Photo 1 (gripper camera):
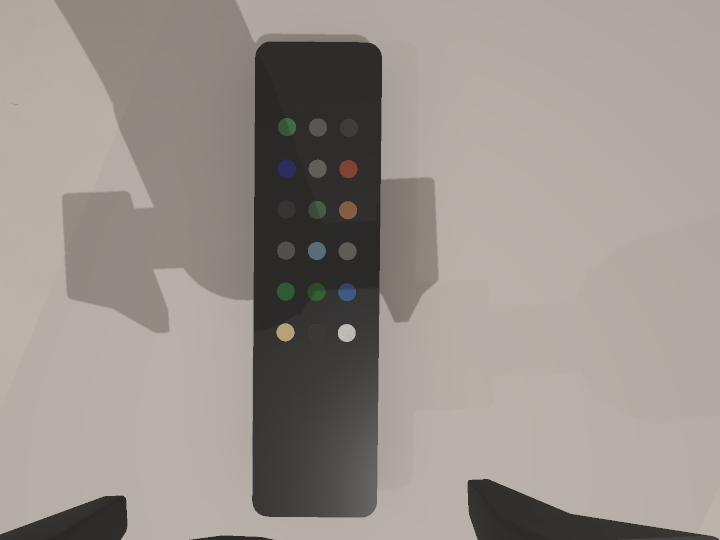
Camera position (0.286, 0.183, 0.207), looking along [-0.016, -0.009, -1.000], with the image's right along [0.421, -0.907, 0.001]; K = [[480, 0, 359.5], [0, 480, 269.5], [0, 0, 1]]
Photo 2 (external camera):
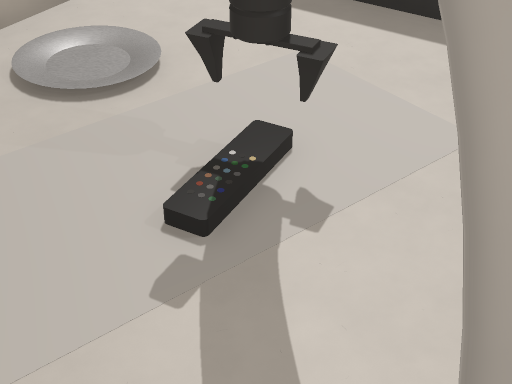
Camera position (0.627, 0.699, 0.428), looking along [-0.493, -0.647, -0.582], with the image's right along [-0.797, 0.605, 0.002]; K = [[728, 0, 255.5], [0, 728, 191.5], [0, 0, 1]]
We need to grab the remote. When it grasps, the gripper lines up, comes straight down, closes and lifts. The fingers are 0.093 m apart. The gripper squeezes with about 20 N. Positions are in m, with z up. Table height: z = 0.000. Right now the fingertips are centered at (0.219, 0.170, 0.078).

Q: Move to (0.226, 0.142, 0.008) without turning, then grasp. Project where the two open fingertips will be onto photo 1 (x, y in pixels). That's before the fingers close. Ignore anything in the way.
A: (276, 438) and (498, 428)

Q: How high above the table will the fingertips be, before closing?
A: 0.008 m

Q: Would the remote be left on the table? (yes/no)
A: yes

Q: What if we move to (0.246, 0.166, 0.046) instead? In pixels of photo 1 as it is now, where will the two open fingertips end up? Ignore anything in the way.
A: (216, 397) and (490, 385)

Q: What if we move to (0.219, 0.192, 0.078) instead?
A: (52, 478) and (393, 463)

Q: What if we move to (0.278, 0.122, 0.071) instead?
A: (377, 385) and (703, 371)

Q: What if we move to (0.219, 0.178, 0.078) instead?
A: (100, 500) and (441, 484)

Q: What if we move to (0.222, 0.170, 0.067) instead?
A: (148, 484) and (464, 470)

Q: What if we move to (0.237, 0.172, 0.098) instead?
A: (109, 486) and (512, 468)
